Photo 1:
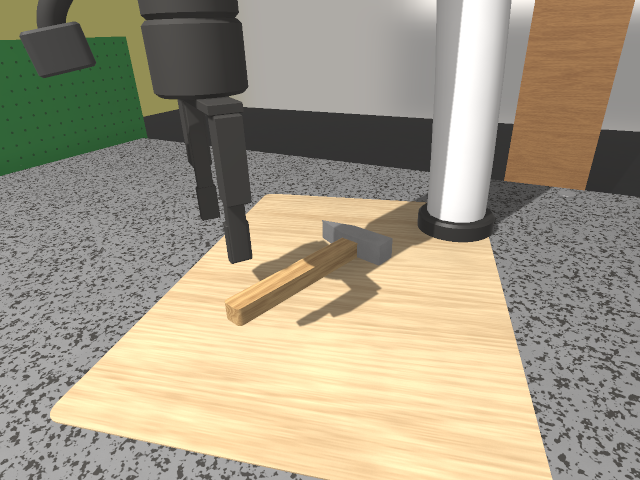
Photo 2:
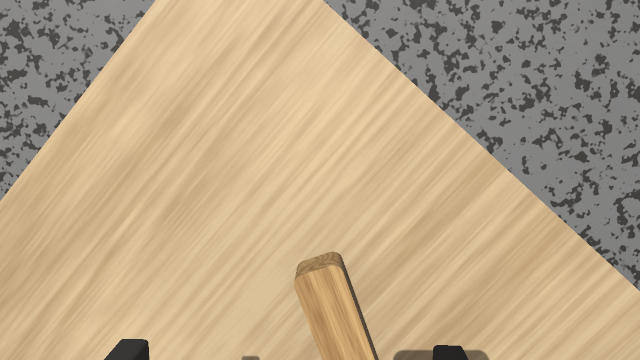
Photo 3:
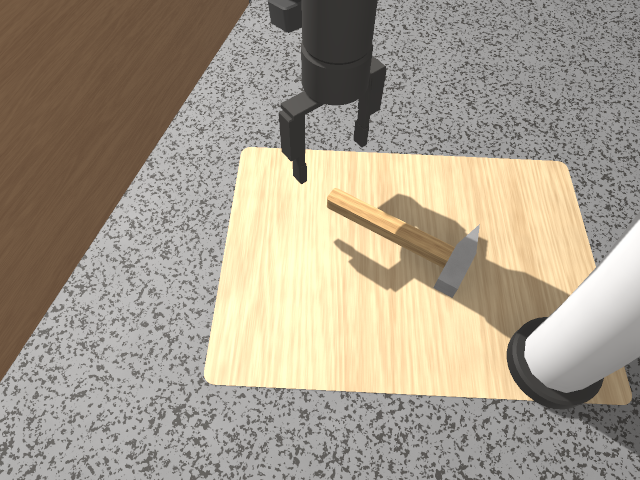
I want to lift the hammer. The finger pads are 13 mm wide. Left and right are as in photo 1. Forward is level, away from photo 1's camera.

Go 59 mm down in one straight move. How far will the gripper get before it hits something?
All the way
